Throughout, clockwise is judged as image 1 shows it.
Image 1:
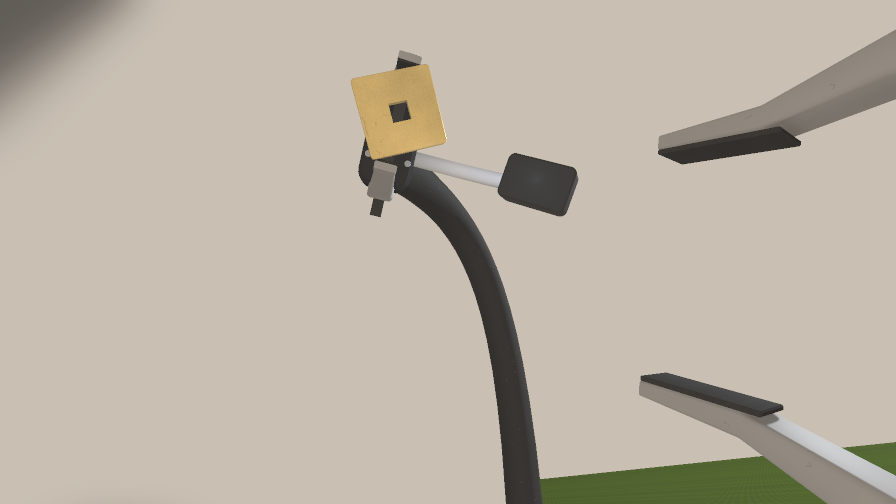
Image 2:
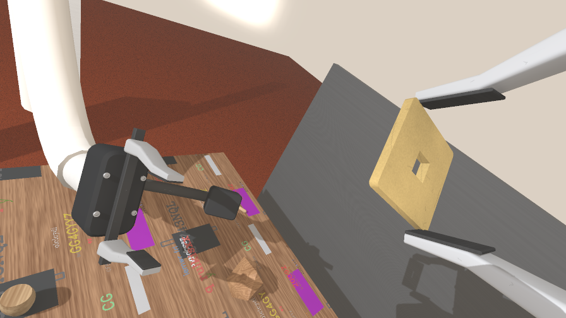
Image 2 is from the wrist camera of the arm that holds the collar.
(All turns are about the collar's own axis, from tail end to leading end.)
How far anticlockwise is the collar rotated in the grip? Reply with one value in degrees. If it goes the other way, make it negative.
+27.7
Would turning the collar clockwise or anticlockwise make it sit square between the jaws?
Clockwise
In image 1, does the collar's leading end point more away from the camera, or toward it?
Toward
